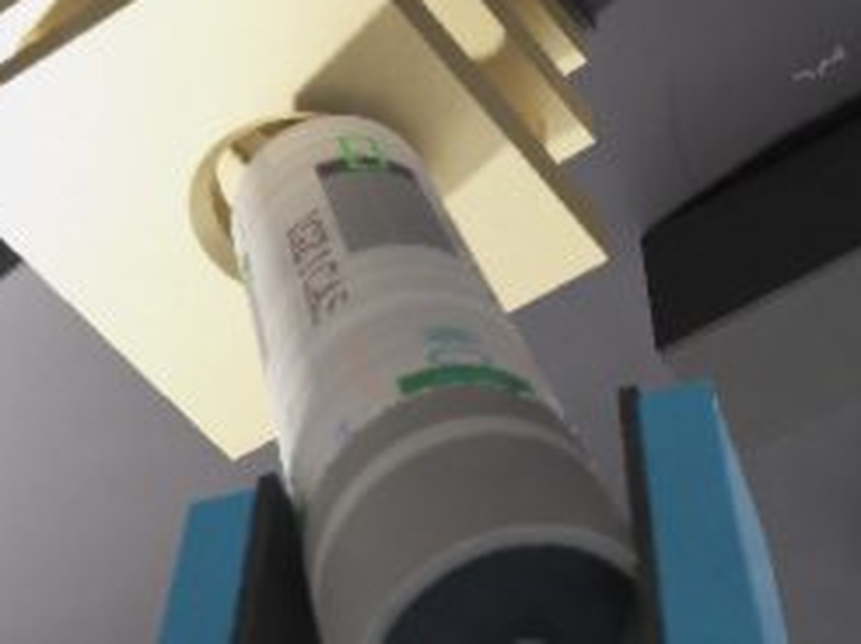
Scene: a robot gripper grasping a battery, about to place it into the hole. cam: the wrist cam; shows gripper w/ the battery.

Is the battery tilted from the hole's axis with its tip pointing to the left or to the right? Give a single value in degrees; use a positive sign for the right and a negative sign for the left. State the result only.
-11

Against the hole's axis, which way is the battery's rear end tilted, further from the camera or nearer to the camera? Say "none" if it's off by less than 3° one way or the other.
Nearer

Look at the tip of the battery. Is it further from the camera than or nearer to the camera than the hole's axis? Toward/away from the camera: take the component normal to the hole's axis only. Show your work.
Tip at [332, 209], hole at [306, 210]
Gap along the axis ≈ 4.3 mm
Pushed straight in, it lands at [335, 180]
Its miss has a component of 33.8 px nearer to the camera
Scale that way ≈ 8.5 px/mm
Offset = 33.8 / 8.5 = 4.0 mm
Answer: Nearer

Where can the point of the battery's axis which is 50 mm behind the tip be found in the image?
[453, 526]

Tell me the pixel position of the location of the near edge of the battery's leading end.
[339, 113]

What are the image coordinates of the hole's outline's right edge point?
[405, 223]

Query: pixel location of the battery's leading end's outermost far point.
[324, 304]

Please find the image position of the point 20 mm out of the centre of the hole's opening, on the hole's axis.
[282, 367]

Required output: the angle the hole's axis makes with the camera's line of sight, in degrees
40°
